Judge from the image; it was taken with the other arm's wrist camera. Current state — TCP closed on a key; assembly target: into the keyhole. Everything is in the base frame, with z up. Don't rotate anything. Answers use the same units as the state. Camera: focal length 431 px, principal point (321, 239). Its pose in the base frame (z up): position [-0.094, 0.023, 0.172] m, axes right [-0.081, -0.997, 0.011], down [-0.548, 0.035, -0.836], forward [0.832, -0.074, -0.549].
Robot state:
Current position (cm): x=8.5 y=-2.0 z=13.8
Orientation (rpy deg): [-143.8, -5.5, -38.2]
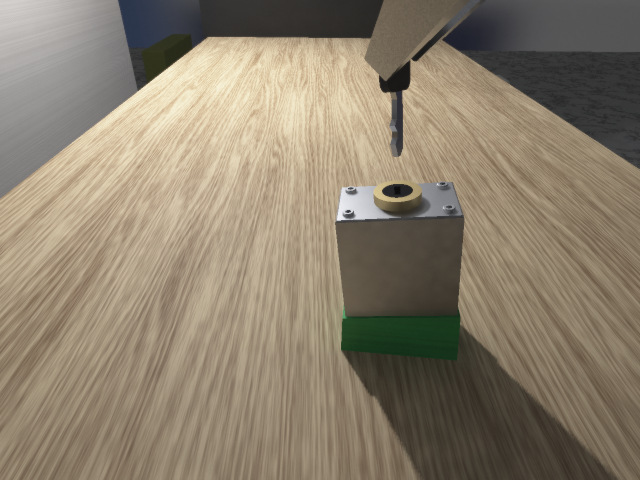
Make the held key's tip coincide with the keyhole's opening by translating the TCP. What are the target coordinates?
x=8.5 y=-2.2 z=12.2
